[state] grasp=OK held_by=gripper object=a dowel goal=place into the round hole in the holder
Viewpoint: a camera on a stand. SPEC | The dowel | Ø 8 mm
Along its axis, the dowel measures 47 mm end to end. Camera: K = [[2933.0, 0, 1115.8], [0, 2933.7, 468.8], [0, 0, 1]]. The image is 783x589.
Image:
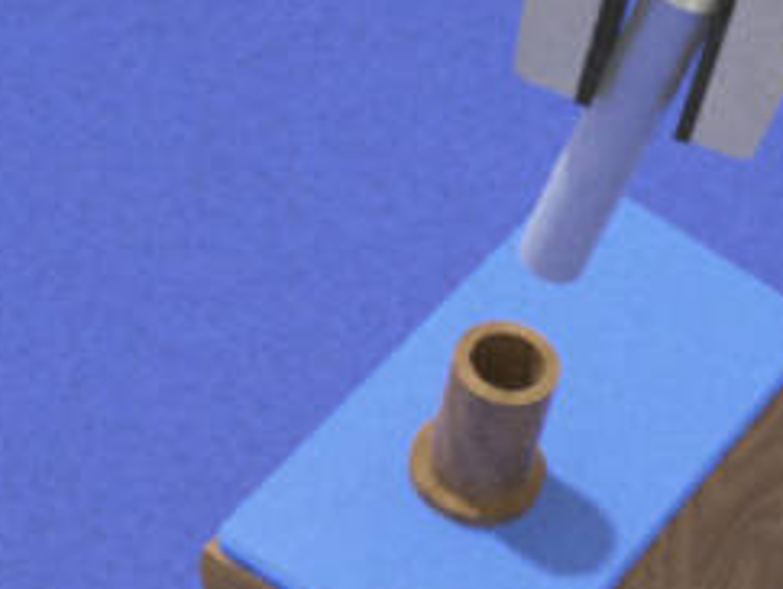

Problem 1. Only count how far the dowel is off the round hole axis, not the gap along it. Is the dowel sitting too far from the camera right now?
Yes

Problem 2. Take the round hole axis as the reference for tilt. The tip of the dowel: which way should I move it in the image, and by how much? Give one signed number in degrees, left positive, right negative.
-7°

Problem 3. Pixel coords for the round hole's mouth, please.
[507, 361]

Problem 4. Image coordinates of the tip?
[550, 260]

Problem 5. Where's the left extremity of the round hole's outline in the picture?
[470, 351]

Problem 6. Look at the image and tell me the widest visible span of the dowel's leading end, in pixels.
58

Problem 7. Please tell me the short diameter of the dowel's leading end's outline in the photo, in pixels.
41

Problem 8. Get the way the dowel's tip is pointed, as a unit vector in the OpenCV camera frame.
[-0.44, 0.56, 0.70]

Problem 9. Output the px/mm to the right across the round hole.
8.8

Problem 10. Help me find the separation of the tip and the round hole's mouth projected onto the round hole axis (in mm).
17

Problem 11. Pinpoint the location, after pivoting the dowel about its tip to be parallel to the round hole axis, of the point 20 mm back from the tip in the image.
[585, 141]

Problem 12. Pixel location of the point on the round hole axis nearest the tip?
[533, 271]

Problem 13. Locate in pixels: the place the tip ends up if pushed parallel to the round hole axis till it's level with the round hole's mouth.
[524, 350]
